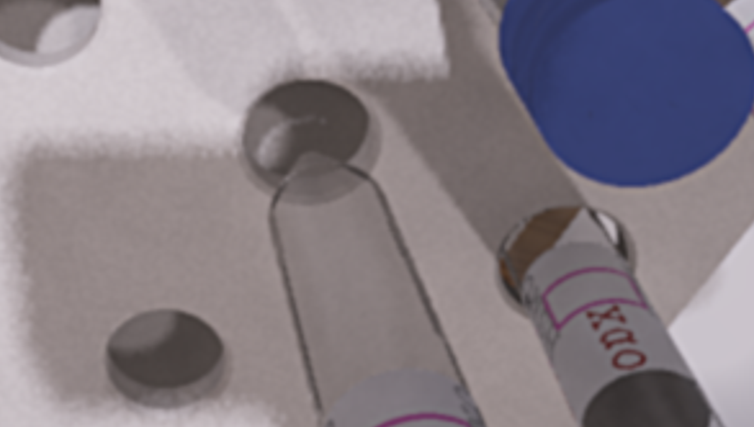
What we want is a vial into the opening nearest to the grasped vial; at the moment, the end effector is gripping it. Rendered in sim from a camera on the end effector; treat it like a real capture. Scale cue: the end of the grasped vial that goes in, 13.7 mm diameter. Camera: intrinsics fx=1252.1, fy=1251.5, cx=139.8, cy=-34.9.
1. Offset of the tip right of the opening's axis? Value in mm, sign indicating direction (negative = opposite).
-0.4
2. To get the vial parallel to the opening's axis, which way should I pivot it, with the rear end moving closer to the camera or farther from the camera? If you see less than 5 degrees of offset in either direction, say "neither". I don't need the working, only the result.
neither
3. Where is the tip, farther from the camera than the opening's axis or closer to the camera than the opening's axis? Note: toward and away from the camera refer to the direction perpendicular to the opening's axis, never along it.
Farther
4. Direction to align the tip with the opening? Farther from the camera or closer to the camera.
Closer
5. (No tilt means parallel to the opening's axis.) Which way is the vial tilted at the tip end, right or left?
Left
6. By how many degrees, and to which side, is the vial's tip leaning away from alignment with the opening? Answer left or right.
3.3 degrees, left
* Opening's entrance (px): [308, 141]
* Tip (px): [310, 164]
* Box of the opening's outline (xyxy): [243, 82, 374, 199]
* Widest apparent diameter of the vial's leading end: 28 px
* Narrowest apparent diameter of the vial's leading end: 25 px
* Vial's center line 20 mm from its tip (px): [340, 253]
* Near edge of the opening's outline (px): [296, 83]
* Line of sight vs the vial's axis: 29.6 degrees
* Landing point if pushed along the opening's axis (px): [307, 148]
